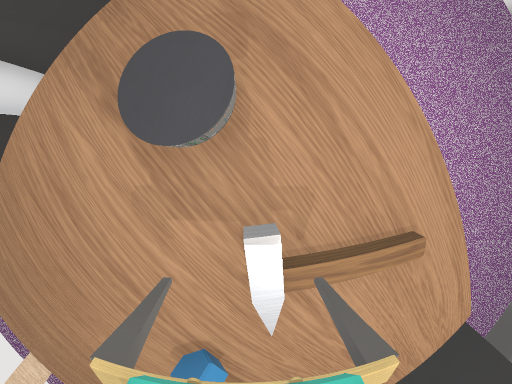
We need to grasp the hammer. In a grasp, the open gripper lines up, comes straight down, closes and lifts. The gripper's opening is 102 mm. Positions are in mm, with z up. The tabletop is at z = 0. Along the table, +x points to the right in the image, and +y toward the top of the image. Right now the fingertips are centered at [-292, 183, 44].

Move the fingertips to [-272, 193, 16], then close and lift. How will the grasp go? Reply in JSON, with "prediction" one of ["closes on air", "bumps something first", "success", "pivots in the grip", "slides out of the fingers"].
{"prediction": "success"}

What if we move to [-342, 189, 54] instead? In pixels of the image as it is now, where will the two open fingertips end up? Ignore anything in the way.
[105, 272] and [243, 284]

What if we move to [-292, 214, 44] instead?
[165, 239] and [318, 239]
